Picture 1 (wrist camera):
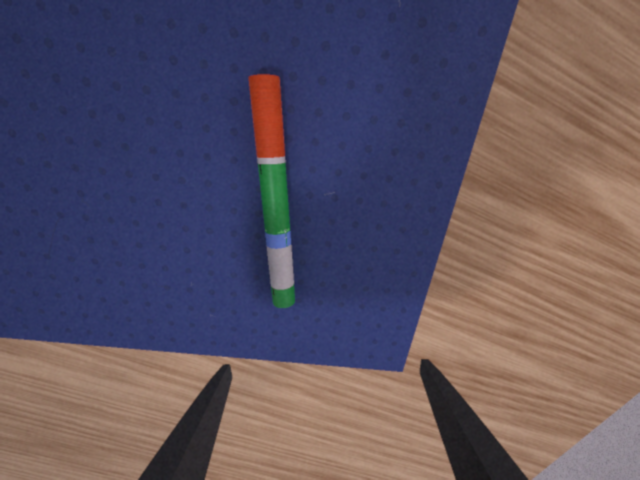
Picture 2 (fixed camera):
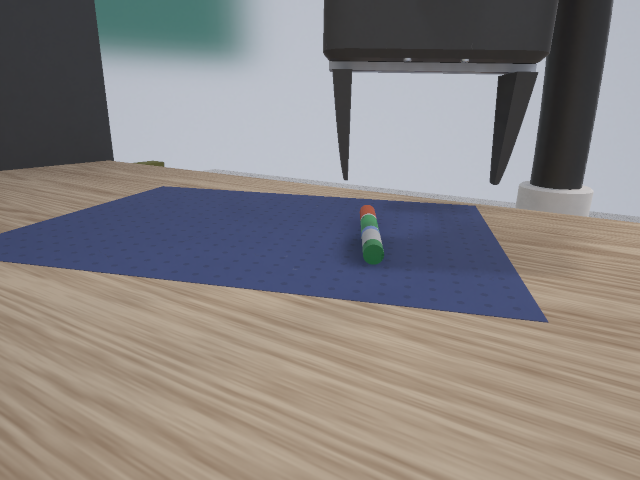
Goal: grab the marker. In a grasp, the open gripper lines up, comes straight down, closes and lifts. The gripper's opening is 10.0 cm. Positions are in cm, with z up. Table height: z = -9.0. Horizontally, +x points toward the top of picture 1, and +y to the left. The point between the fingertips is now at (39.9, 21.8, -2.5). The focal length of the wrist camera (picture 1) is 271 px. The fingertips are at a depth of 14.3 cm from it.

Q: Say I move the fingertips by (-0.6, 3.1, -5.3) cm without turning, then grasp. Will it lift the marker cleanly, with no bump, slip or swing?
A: No.
